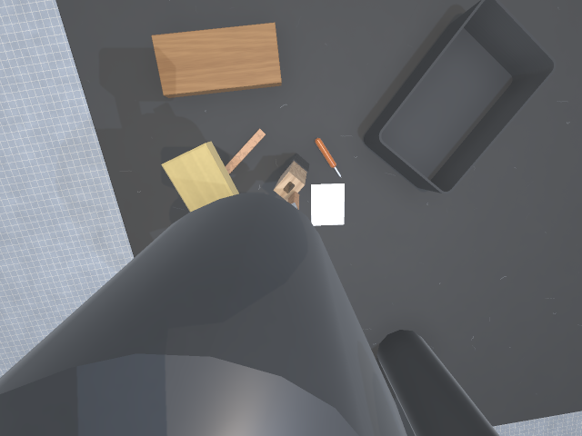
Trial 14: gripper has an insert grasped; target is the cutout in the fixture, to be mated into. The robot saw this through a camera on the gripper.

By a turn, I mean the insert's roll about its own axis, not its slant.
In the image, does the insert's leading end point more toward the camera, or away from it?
Away
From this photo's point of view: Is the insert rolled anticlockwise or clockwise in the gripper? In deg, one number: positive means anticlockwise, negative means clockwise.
25.1
